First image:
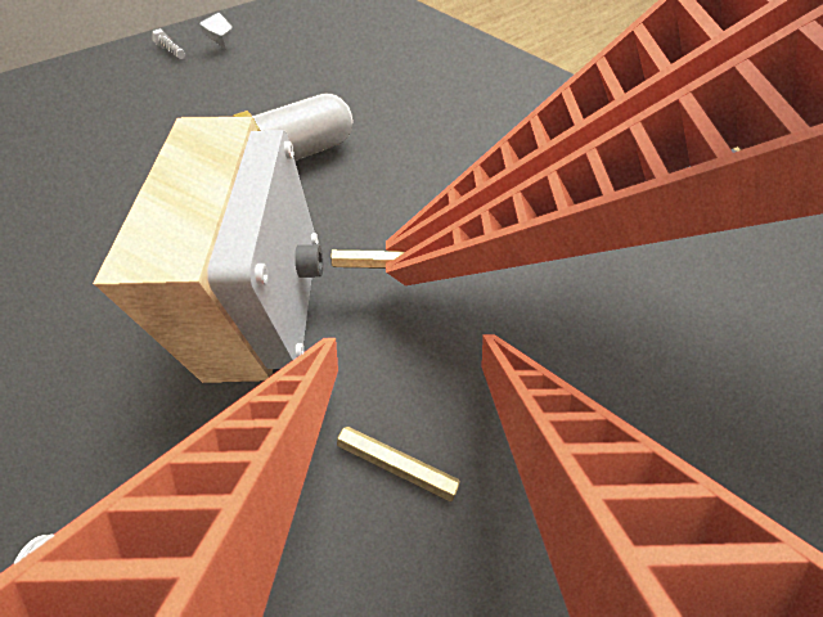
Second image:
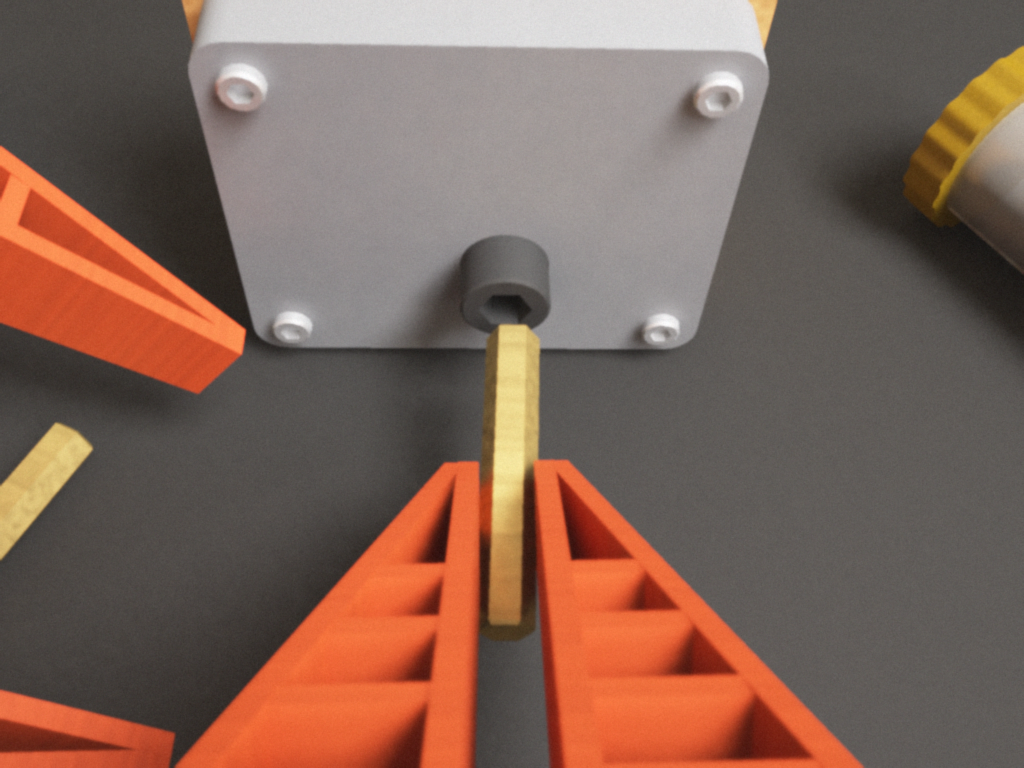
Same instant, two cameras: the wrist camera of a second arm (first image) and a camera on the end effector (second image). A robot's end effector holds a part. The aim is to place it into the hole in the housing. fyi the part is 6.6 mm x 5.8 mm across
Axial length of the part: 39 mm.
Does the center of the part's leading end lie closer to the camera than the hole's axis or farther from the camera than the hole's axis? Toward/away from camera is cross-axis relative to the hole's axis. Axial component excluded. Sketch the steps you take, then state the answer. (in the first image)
The first image: tip at (332, 258), hole at (320, 260)
The second image: tip at (513, 336), hole at (505, 309)
Let g be the gap along the axis, d the offset away from the first image's camera, and s the offset downward in the first image
s ≈ -0.6 mm
In the first image it looks 4.2 mm out along the axis: 0.98 g + 0.2 d = 4.2
In the second image it looks 0.9 mm across the axis (right is positive): 0.62 d - 0.79 s = 0.9
Solving: g = 4.1 mm, d = 0.7 mm
So: Farther
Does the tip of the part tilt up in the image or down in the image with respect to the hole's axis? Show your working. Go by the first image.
Tip at (332, 258)
20 mm back along its center line: (387, 260)
If it were straight, that would be at (387, 257)
The difference has a component of 2.9 px down in the image
At about 2.78 px/mm, that's 2.9 / 2.78 = 1.0 mm
Its back end leans asin(1.0 / 20) = 3° that way, so its tip points up in the image
So: Up
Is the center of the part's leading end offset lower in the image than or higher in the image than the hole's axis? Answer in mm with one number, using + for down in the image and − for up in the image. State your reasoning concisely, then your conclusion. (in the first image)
Tip at (332, 258), hole at (320, 260)
Gap along the axis ≈ 4.1 mm
Pushed straight in, it lands at (320, 259)
Its miss has a component of 1.6 px up in the image
Scale that way ≈ 2.8 px/mm
Offset = 1.6 / 2.8 = 0.6 mm
So: -0.6
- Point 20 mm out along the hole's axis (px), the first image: (376, 259)
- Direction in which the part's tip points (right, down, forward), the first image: [-1.00, -0.02, -0.03]
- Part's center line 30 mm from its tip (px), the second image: (506, 556)
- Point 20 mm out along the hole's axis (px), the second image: (508, 443)
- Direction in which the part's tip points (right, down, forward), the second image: [0.02, -0.84, 0.55]
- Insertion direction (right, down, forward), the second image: [-0.02, -0.82, 0.57]
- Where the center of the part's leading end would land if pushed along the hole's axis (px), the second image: (512, 310)
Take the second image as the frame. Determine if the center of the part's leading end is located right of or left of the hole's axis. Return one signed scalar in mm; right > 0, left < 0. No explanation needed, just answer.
0.9
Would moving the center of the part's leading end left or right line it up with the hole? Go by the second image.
Left
